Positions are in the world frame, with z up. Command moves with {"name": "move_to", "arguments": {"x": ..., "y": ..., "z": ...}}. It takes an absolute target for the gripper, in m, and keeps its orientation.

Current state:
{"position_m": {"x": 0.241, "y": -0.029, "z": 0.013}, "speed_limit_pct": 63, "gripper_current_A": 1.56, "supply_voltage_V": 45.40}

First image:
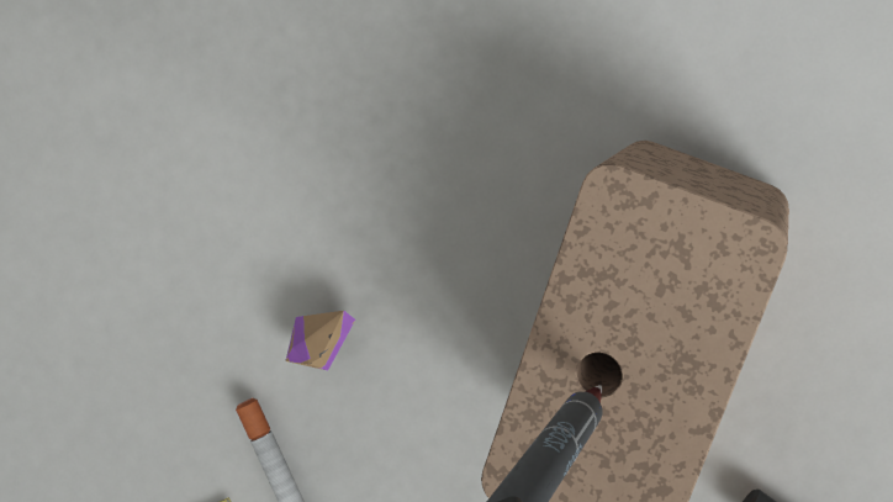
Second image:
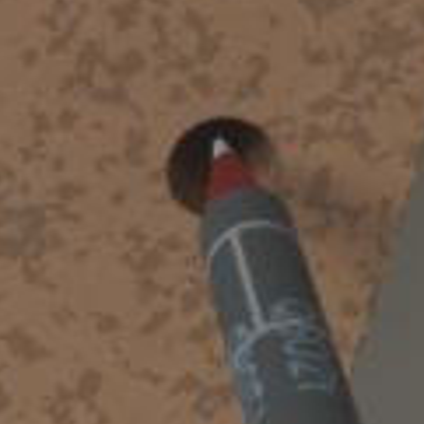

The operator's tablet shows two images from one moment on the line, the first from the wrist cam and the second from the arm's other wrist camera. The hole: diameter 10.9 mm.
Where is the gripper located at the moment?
{"x": 0.241, "y": -0.029, "z": 0.013}
